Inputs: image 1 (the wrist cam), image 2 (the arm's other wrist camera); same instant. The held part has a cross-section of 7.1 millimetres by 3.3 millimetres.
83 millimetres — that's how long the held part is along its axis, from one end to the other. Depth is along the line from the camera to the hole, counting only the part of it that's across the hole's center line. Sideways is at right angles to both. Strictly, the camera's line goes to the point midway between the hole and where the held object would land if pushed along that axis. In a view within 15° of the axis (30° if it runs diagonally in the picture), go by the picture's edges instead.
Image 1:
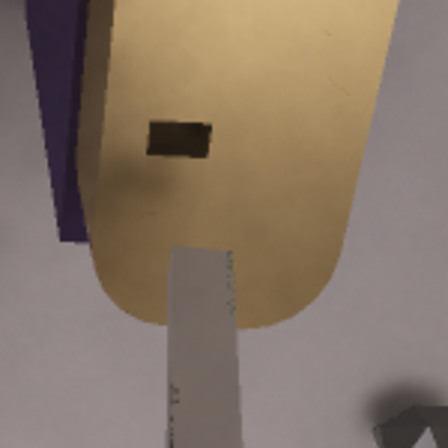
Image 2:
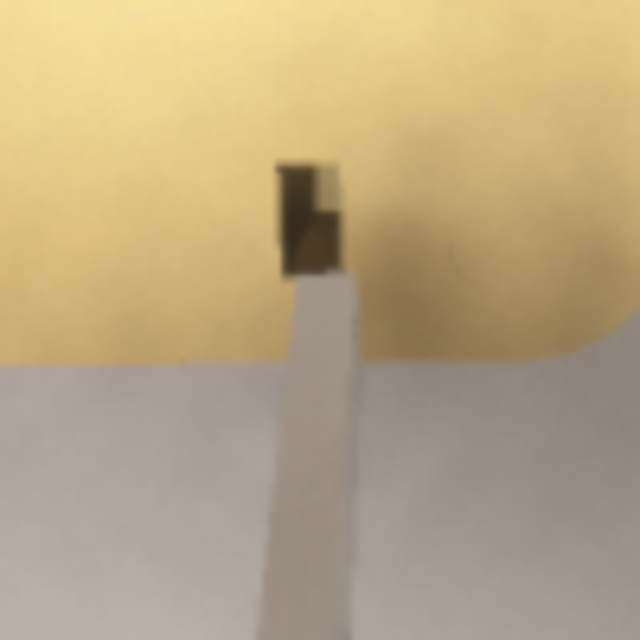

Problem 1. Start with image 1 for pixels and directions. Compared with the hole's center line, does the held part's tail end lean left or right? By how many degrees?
8° left

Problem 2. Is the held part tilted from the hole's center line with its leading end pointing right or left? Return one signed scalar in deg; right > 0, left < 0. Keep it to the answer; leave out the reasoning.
8

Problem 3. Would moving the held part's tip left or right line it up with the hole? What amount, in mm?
2.2 mm right

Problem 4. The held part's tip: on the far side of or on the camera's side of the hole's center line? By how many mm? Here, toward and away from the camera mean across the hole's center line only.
3.7 mm to the far side

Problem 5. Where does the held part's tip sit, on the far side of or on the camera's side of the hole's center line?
far side
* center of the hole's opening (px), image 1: (179, 139)
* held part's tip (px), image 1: (200, 260)
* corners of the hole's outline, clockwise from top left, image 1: (150, 120), (212, 123), (207, 158), (146, 155)
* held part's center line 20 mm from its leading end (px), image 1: (202, 354)
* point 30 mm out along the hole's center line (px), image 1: (212, 237)
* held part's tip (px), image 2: (329, 330)
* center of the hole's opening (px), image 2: (310, 220)
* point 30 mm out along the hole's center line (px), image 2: (245, 342)
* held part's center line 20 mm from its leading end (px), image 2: (318, 481)
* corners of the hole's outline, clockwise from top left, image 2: (276, 162), (340, 161), (344, 278), (281, 278)
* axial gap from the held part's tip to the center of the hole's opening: 26.4 mm
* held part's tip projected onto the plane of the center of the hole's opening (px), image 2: (373, 224)
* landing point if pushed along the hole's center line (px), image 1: (172, 173)
